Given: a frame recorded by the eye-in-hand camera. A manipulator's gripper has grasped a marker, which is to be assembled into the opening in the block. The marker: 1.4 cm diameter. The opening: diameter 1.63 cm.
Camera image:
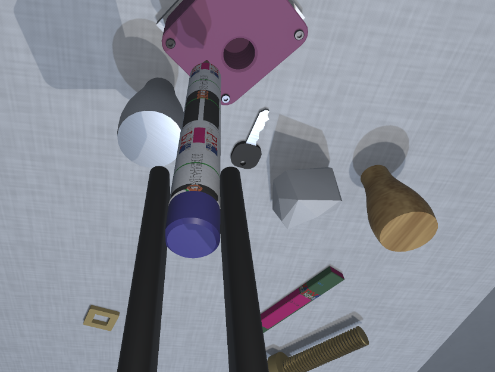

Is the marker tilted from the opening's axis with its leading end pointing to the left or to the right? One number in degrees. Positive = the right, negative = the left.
3
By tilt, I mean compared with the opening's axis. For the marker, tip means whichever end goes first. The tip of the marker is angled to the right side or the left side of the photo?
It is angled to the right side.
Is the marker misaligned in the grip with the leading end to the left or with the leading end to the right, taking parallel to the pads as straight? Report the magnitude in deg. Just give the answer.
Right, 3 degrees
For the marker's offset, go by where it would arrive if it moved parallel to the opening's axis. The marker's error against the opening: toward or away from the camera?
Toward
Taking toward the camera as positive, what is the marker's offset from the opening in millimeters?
3 mm
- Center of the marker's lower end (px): (206, 61)
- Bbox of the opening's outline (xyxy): [223, 38, 255, 70]
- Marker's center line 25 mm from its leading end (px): (204, 82)
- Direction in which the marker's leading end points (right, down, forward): [0.04, -0.61, 0.79]
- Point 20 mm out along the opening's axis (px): (242, 69)
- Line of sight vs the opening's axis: 20 degrees
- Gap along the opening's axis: 10 mm
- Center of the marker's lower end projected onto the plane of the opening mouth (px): (206, 54)
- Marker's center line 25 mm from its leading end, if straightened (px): (207, 82)
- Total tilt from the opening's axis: 3 degrees
